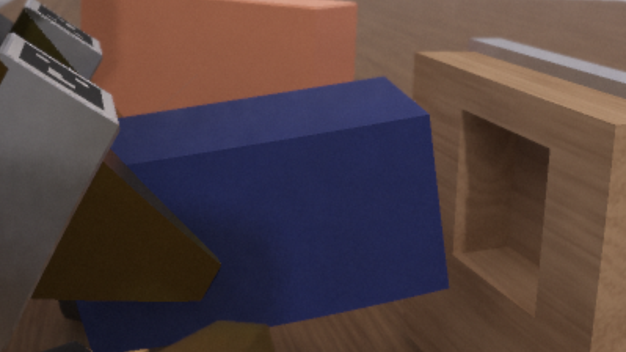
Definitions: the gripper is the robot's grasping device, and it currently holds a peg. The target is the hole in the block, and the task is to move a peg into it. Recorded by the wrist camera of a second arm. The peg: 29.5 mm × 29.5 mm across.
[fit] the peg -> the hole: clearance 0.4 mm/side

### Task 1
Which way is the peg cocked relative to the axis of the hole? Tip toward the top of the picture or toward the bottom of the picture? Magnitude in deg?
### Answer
6° up

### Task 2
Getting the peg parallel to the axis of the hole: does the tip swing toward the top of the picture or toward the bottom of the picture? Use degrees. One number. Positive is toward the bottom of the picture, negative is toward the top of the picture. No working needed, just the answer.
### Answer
6

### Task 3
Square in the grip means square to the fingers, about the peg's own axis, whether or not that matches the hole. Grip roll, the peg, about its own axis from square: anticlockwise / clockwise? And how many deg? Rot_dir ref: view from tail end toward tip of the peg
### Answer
1° anticlockwise

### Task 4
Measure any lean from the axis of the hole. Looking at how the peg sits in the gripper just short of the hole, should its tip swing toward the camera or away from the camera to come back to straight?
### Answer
Its tip should swing 12° away from the camera.

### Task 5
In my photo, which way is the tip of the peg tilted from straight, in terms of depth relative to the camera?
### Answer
Toward the camera

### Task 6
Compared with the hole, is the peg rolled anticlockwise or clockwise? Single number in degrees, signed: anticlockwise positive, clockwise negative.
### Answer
0
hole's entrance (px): [495, 208]
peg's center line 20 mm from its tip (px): [299, 197]
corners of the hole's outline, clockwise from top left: [461, 108], [550, 148], [534, 317], [452, 254]

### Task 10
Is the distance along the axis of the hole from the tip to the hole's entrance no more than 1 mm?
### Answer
no
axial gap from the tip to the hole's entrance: 15.4 mm
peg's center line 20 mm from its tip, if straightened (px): [302, 184]
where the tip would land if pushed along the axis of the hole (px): [491, 169]
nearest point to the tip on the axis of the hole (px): [418, 217]
